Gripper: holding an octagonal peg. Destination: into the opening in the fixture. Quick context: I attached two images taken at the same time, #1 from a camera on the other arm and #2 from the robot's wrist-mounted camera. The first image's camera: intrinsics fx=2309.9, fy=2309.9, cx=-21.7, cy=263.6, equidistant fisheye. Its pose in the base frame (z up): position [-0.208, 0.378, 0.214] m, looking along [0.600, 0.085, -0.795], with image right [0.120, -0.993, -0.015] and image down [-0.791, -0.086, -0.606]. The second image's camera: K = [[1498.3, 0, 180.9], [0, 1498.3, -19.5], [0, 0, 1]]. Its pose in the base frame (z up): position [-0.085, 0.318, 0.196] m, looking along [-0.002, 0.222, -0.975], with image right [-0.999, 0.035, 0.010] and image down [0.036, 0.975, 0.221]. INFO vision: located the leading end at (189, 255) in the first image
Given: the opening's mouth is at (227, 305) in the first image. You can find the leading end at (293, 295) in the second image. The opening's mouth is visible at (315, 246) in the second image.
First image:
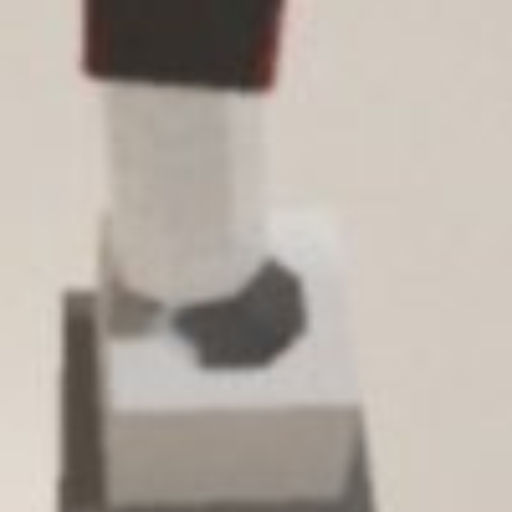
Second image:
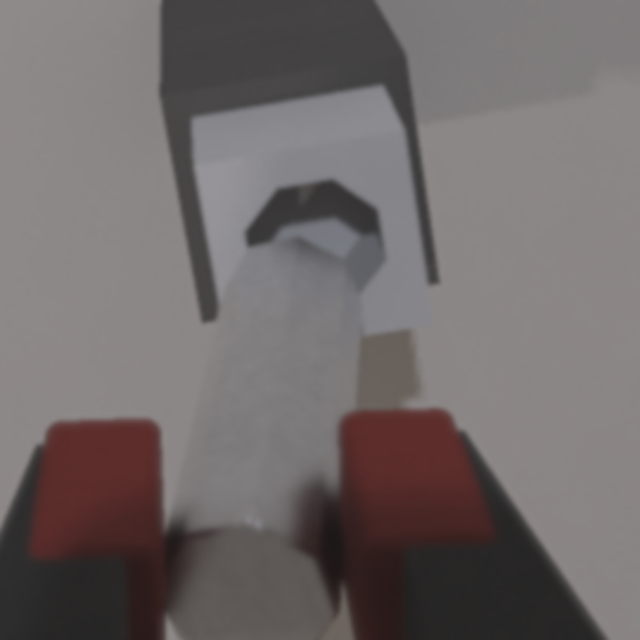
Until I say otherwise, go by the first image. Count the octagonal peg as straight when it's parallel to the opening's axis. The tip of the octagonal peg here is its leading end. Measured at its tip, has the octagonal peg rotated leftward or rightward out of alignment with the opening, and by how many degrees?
Rightward, 7°
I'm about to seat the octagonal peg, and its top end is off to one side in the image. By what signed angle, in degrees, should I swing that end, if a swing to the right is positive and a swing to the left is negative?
7°
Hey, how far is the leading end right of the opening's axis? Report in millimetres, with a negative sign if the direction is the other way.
-3.5
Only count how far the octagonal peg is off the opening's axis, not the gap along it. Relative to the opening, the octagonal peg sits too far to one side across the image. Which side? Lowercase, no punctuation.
left
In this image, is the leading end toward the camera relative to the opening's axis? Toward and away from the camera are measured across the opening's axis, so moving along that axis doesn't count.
no
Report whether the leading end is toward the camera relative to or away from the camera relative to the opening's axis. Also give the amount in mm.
away, 2.3 mm
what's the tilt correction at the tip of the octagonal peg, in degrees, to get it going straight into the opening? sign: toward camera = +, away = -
-9°
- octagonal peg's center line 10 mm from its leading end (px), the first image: (183, 160)
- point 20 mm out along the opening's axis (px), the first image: (246, 146)
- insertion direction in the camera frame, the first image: [0.02, 0.61, 0.80]
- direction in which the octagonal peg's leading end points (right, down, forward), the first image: [0.11, 0.73, 0.67]
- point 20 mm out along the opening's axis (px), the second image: (339, 343)
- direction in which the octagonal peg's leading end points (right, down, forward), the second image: [0.15, -0.33, 0.93]
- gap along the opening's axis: 3.1 mm
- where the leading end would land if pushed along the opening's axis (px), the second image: (290, 281)
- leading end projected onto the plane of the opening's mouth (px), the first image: (187, 278)
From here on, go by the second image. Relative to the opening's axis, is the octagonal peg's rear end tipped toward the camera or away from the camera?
away
